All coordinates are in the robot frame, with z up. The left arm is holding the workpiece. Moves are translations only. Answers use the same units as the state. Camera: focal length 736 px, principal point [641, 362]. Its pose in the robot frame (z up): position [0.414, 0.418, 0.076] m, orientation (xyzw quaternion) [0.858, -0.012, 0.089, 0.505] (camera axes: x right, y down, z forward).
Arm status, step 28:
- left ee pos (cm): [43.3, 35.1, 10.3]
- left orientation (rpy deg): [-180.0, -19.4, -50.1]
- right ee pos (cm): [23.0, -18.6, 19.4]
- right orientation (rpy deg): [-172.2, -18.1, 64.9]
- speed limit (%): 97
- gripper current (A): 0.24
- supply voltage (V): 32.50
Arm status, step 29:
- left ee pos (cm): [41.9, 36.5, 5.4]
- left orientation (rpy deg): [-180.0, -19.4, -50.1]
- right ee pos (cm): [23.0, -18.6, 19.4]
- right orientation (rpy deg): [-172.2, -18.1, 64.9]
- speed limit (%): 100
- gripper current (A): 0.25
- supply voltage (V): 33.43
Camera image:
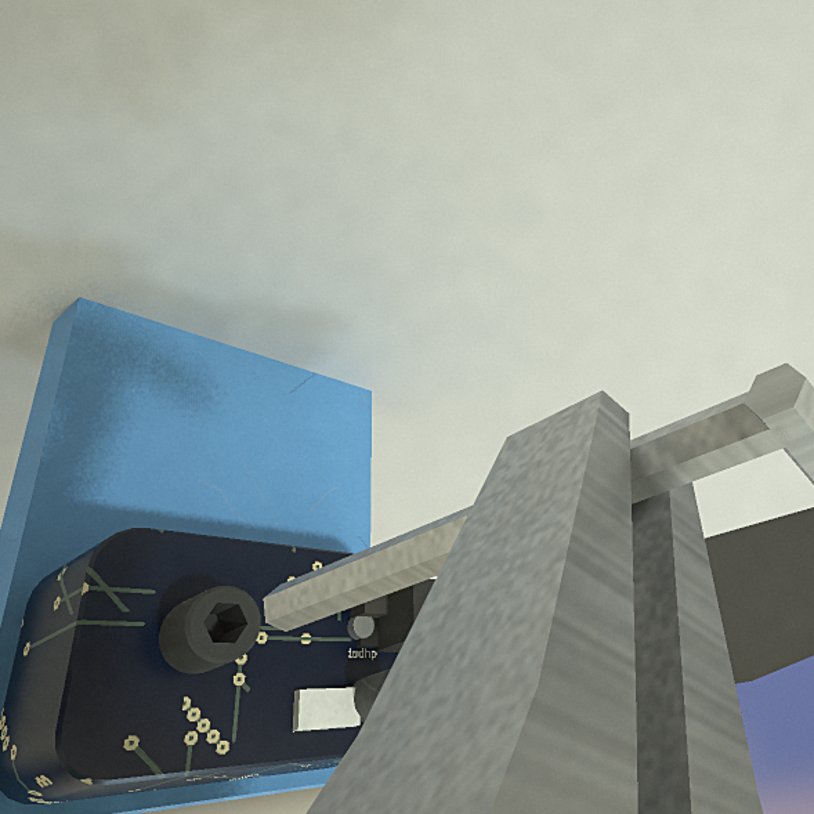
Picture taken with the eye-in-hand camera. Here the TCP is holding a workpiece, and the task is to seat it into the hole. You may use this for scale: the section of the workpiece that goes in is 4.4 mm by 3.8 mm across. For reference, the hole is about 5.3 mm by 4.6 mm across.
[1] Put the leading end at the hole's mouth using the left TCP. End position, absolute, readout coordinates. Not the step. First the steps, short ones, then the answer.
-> Now at [41.9, 36.5, 5.4]
Move by [-1.4, -2.1, -0.4]
x: 41.9 - 1.4 = 40.5
y: 36.5 - 2.1 = 34.4
z: 5.4 - 0.4 = 5.0
Final answer: [40.5, 34.4, 5.0]

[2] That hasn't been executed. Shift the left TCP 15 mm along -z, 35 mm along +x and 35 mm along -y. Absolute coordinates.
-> [45.4, 33.0, 3.9]
